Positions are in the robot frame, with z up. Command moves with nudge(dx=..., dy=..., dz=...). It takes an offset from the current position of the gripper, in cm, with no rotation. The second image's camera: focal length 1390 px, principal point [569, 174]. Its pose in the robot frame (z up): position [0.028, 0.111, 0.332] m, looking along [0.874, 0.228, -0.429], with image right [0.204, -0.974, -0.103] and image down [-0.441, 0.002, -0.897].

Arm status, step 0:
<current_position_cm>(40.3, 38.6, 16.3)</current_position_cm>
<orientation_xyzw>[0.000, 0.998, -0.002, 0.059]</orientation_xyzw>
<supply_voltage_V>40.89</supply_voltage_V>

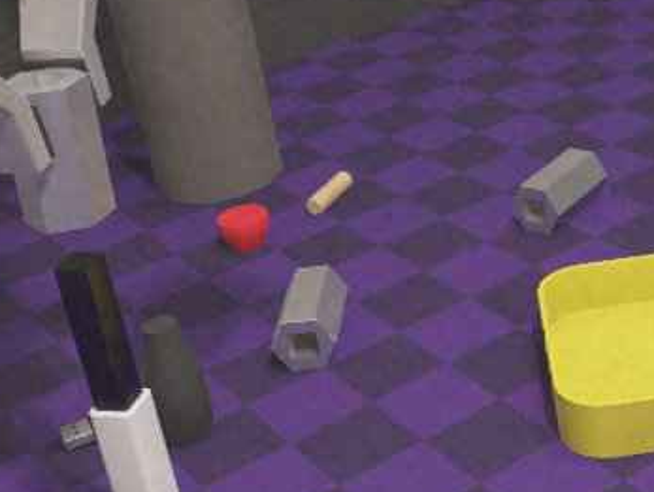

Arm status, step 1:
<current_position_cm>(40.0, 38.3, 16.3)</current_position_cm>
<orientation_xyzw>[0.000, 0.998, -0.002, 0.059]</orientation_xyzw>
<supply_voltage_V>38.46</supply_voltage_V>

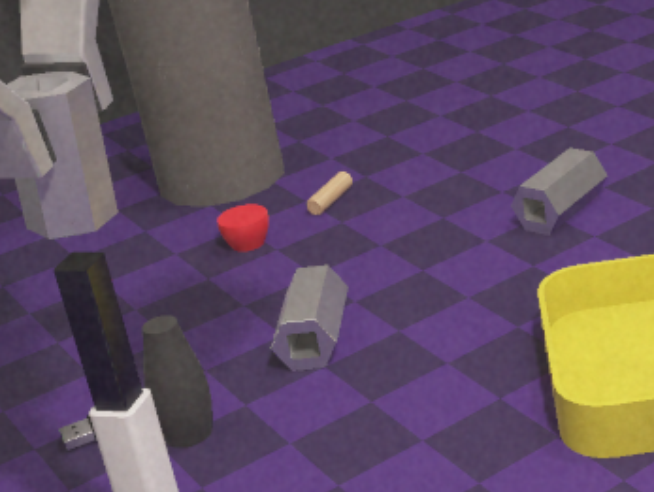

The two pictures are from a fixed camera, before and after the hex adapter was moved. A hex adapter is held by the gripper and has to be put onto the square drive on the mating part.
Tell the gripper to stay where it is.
nudge(dx=0.0, dy=0.0, dz=0.0)

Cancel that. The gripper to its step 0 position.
nudge(dx=0.3, dy=0.3, dz=0.0)
